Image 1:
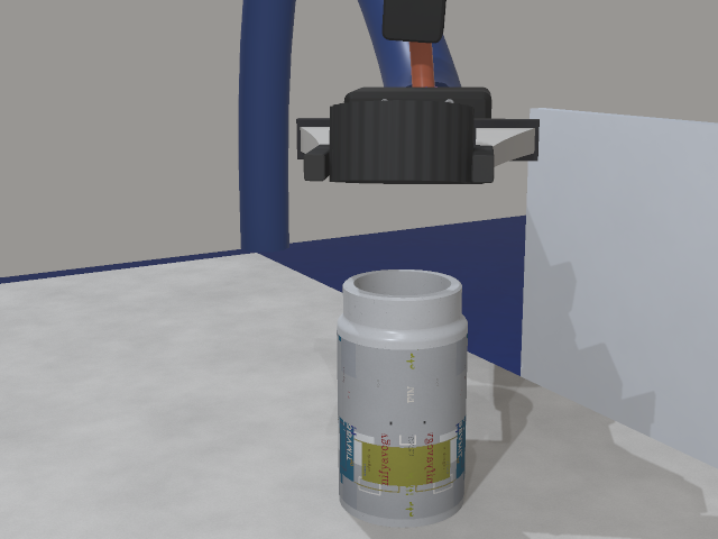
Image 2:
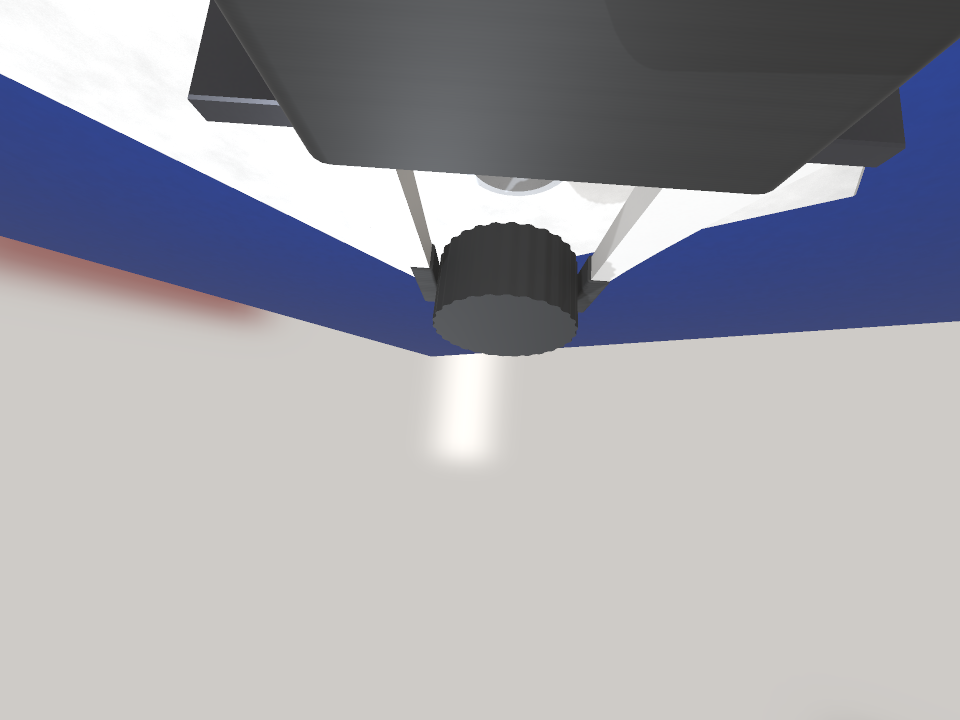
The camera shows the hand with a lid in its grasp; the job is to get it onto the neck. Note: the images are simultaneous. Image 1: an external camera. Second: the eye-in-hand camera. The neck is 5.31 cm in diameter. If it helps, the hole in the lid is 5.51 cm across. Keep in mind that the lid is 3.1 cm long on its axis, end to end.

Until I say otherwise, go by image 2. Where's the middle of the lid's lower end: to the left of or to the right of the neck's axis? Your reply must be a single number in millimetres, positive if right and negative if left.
-0.6
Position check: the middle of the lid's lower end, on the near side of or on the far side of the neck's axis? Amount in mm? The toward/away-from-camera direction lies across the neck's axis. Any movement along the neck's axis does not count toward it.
9.4 mm to the far side
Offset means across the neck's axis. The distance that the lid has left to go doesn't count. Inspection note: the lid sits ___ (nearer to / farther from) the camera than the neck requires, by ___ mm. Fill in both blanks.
Farther from, 9.4 mm
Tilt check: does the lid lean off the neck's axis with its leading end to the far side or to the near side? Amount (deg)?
10° to the far side
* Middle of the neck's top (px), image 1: [402, 282]
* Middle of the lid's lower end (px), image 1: [400, 182]
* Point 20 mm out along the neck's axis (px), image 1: [402, 238]
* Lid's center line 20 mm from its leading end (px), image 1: [401, 134]
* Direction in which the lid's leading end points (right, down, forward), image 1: [-0.01, 1.00, 0.06]
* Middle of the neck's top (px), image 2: [516, 161]
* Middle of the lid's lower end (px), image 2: [508, 268]
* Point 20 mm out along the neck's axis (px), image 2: [513, 202]
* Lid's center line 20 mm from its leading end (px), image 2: [505, 307]
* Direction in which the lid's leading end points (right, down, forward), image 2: [0.08, -0.94, 0.33]
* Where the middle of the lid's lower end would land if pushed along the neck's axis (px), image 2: [514, 175]
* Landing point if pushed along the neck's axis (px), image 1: [400, 288]
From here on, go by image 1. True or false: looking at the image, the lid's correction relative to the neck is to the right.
True
